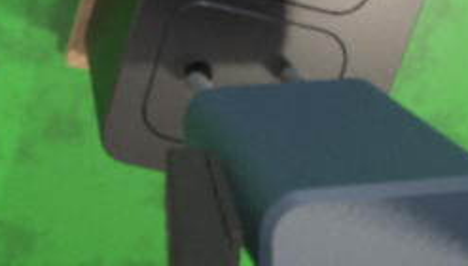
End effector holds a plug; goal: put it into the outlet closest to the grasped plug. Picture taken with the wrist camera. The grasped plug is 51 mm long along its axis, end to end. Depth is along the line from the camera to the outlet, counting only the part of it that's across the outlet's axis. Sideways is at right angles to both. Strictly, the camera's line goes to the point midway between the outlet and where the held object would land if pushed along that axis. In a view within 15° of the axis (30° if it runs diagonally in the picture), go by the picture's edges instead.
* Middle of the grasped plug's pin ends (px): [242, 80]
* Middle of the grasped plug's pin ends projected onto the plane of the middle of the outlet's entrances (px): [239, 74]
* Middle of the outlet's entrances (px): [244, 84]

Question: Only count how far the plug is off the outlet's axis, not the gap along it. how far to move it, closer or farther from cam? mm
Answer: farther, 2.6 mm

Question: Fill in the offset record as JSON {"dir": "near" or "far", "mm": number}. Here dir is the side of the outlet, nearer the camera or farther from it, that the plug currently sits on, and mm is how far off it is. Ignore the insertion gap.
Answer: {"dir": "near", "mm": 2.6}

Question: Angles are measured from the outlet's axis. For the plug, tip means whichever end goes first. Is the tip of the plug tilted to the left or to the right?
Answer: The tip is tilted to the left.

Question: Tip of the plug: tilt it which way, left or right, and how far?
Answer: 8° to the right
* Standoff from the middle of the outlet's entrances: 2.3 mm

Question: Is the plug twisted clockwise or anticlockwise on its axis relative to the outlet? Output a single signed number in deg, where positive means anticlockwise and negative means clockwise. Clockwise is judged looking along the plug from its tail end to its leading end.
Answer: 15

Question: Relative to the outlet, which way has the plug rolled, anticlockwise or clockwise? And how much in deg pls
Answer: Anticlockwise, 15°
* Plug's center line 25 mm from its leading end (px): [302, 142]

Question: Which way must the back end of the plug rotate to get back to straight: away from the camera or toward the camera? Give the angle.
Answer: Away from the camera, 5°

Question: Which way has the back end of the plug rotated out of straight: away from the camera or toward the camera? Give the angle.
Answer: Toward the camera, 5°
